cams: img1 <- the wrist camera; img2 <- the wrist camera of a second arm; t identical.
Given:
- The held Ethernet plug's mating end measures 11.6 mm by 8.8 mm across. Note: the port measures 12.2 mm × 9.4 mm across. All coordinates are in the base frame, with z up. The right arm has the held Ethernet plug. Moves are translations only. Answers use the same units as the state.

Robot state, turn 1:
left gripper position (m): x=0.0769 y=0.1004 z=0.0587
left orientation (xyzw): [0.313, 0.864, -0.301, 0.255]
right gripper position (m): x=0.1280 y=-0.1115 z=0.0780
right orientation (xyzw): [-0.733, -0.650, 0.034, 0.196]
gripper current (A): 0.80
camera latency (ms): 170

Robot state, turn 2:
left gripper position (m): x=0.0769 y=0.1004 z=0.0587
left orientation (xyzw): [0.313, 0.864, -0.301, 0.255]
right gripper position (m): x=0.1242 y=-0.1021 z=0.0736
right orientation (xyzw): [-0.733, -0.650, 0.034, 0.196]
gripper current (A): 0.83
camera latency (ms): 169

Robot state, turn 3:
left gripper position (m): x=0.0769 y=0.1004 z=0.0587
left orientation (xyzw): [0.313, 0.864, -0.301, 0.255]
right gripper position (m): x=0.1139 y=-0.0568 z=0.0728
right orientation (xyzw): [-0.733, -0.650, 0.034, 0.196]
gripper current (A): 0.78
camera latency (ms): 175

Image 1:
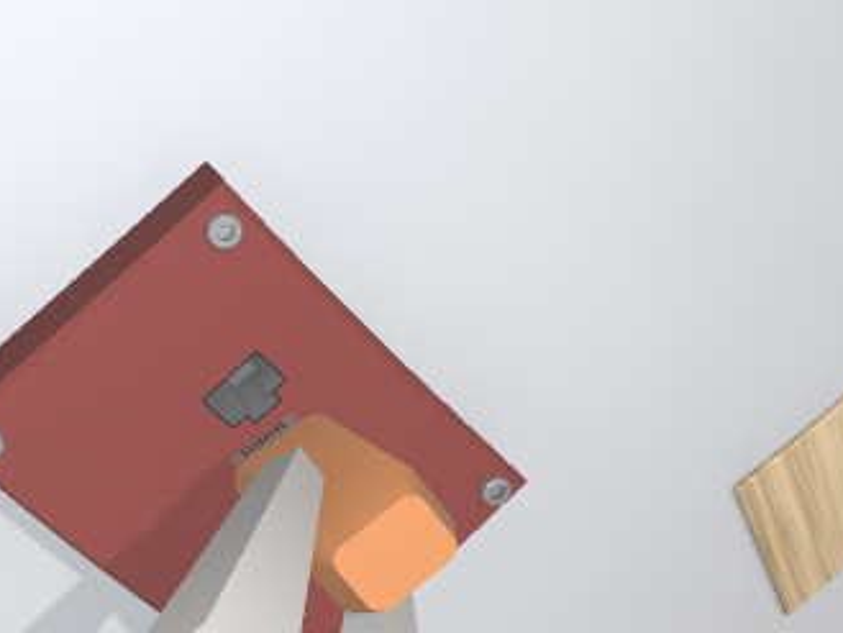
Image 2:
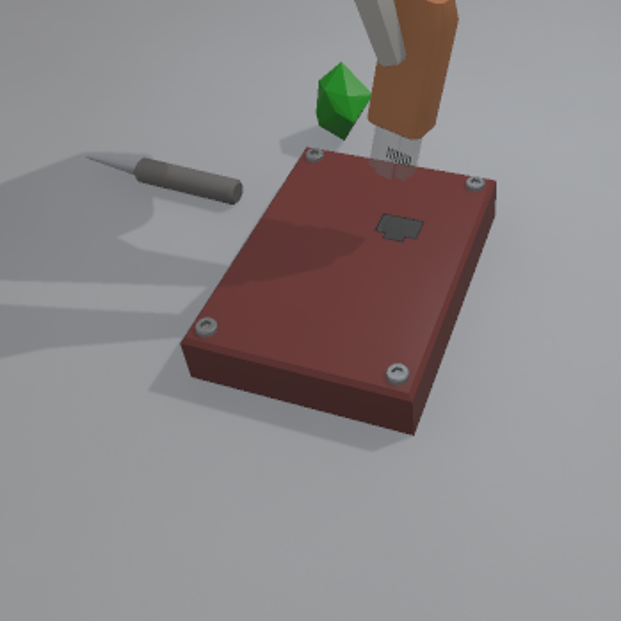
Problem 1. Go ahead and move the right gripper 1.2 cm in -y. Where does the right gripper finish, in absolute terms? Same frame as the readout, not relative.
x=0.1139 y=-0.0688 z=0.0728
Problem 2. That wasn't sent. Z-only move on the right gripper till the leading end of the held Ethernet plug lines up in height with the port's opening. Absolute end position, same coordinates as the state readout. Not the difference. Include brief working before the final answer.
Now at x=0.1139 y=-0.0568 z=0.0728
Move by x=0.0000 y=0.0000 z=-0.0218
x: 0.1139 + 0.0000 = 0.1139
y: -0.0568 + 0.0000 = -0.0568
z: 0.0728 - 0.0218 = 0.0510
Answer: x=0.1139 y=-0.0568 z=0.0510
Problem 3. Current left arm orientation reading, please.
[0.313, 0.864, -0.301, 0.255]
